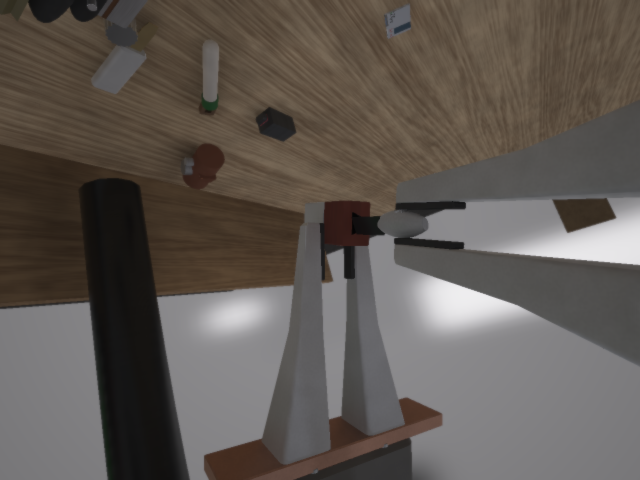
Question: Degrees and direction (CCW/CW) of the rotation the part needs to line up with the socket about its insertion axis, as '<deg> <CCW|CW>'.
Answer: 22 CW
